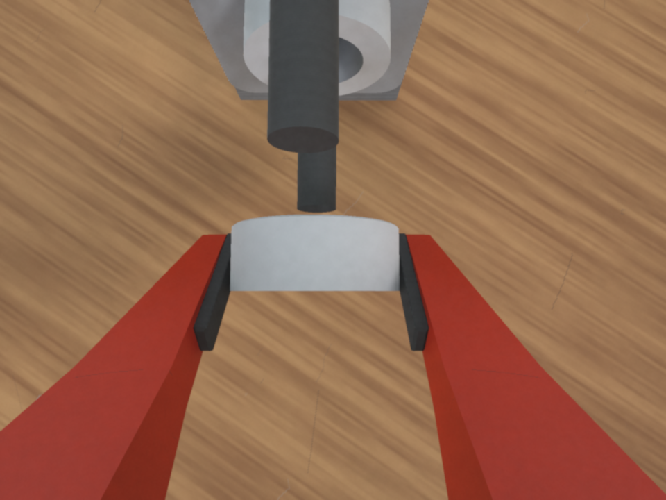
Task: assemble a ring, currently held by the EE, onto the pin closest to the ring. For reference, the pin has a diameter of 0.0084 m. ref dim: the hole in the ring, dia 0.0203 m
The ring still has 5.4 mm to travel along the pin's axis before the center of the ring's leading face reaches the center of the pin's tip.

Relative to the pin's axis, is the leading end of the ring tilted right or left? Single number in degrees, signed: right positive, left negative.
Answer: 0
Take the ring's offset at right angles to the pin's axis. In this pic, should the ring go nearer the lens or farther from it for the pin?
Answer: Farther
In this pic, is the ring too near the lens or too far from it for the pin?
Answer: Too near
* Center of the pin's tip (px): (316, 209)
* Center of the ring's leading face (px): (315, 229)
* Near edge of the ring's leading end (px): (315, 214)
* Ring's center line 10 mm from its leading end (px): (315, 280)
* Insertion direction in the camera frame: [0.00, -0.99, 0.10]
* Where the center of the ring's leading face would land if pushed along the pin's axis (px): (315, 202)
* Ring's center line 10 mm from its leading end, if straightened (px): (315, 280)
